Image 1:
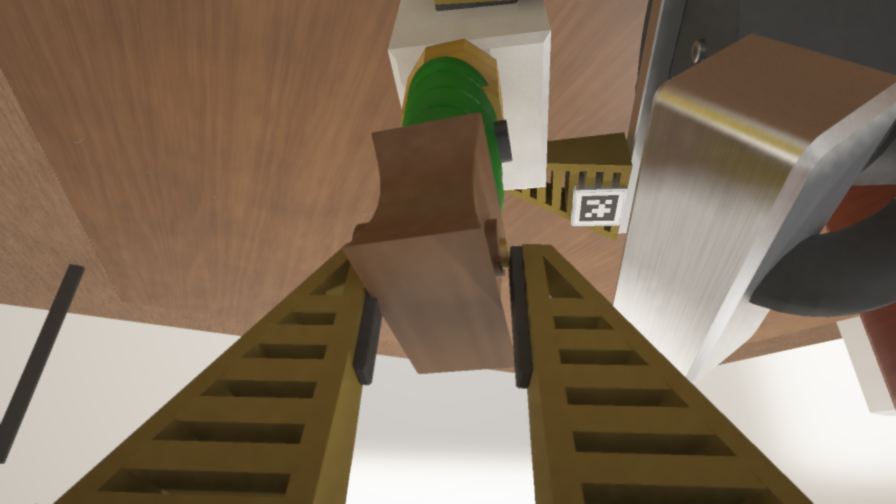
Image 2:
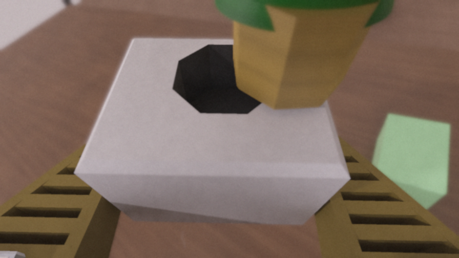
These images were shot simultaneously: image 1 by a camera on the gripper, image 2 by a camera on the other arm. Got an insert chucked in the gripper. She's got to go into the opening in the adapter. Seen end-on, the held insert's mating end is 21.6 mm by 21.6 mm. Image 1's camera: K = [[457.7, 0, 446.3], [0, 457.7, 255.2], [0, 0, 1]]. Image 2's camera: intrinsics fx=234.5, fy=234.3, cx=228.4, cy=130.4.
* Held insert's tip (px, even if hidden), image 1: [455, 83]
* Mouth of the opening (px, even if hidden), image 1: [460, 126]
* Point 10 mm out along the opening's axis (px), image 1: [459, 148]
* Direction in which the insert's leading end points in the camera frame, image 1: [0.04, -0.76, 0.65]
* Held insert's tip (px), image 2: [284, 72]
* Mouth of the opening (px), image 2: [225, 74]
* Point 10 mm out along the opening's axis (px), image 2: [225, 33]
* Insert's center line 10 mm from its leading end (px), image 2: [295, 29]
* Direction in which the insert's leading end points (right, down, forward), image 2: [0.00, 0.58, 0.82]
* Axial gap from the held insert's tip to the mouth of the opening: 1 mm
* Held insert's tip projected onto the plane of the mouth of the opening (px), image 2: [283, 76]
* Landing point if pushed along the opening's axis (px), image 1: [455, 81]
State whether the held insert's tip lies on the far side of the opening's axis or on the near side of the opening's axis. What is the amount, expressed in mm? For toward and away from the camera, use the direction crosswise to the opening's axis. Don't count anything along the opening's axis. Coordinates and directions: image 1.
Near side, 13 mm
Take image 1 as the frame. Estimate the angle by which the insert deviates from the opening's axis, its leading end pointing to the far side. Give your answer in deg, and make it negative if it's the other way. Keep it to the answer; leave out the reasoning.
0.0
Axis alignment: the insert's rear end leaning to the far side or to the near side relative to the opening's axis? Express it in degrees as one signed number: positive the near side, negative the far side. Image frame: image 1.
0.0
